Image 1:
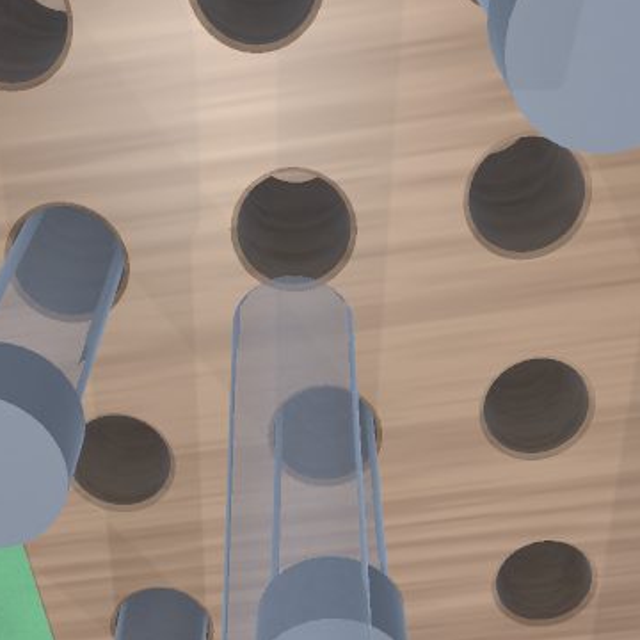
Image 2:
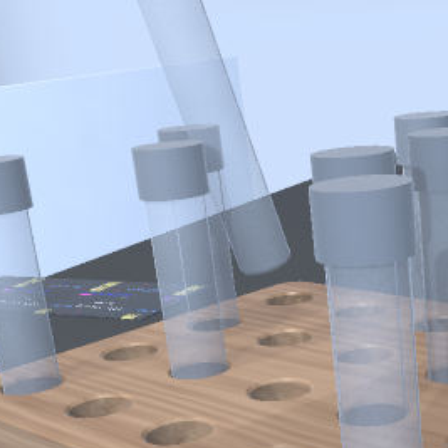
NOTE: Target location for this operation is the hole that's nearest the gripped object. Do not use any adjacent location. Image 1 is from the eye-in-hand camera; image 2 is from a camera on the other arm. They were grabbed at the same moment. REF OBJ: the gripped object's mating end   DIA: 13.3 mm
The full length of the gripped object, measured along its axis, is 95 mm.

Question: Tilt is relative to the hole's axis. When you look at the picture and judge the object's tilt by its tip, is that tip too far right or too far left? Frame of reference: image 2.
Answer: The tip is too far right.
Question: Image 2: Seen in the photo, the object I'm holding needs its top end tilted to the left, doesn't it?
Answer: No
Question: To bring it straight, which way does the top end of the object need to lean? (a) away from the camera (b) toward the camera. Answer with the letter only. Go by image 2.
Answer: a
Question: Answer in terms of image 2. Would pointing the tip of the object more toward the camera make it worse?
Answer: No
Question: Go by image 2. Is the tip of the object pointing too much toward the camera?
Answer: No
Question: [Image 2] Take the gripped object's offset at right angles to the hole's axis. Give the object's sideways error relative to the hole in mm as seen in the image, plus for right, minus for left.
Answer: -2.6 mm
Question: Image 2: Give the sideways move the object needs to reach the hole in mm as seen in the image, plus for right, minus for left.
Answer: +2.6 mm
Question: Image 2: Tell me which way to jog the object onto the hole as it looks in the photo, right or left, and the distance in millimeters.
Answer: Right, 2.6 millimeters
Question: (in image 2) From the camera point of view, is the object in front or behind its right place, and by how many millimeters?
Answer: In front, 1.7 mm
